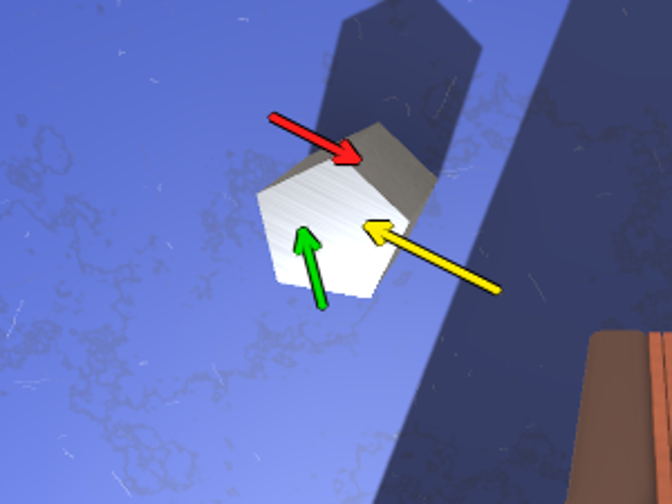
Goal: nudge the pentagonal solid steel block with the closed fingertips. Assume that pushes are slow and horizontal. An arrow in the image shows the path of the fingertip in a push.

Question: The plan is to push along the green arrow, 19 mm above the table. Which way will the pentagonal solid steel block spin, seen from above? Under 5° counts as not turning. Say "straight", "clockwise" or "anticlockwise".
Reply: clockwise
